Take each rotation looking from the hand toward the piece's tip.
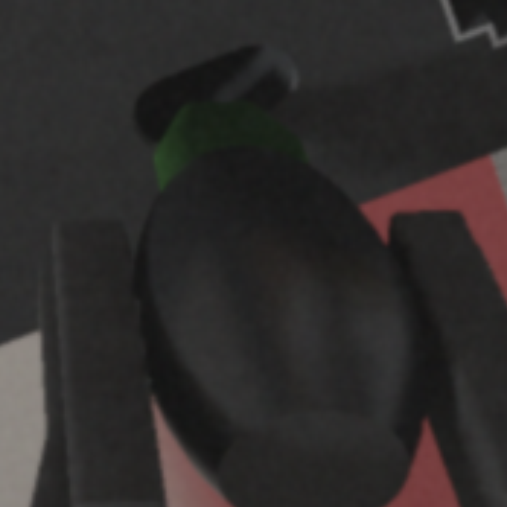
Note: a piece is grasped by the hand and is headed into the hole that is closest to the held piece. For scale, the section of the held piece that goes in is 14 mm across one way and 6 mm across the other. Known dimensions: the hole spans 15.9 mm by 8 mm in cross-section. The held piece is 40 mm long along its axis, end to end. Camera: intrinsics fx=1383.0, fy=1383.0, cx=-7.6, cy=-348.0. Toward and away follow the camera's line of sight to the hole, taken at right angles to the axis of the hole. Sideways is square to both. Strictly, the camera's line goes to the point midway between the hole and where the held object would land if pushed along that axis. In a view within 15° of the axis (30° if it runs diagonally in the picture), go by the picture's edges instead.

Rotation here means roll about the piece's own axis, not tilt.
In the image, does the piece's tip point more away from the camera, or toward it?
away
